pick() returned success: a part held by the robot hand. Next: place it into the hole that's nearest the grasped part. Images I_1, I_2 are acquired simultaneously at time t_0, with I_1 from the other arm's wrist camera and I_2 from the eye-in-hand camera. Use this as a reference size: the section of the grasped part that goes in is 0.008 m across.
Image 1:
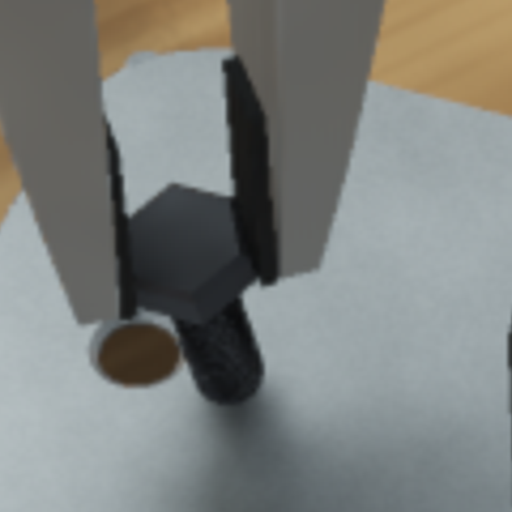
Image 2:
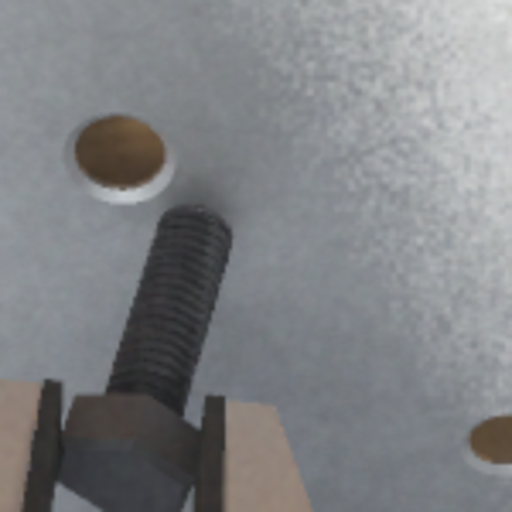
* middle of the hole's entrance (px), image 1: (138, 348)
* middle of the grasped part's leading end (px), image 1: (229, 374)
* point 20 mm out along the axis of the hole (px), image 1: (127, 229)
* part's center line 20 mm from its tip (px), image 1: (199, 288)
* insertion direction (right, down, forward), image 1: [0.07, 0.70, 0.72]
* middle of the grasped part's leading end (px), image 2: (196, 229)
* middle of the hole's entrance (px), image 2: (119, 159)
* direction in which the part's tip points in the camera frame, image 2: [0.25, -0.79, 0.56]
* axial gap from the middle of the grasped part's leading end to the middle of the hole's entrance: 1.0 mm
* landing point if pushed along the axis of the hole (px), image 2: (197, 222)
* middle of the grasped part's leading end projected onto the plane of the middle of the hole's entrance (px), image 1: (229, 380)
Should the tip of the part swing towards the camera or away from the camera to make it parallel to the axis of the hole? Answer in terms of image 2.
away
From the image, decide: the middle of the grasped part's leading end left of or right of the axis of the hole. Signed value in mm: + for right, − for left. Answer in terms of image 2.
+8.3
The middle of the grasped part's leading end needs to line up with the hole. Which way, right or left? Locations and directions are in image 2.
left
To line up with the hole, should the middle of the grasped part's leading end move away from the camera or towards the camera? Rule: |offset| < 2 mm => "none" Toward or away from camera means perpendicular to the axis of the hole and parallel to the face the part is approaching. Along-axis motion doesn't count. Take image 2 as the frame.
towards
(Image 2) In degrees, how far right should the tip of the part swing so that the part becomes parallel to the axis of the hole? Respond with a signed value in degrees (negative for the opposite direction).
-10
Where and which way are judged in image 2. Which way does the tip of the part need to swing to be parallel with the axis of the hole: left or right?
left
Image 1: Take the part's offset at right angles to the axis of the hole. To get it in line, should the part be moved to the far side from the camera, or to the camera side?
To the far side from the camera, 5.3 mm.
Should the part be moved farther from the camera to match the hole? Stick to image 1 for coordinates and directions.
Yes
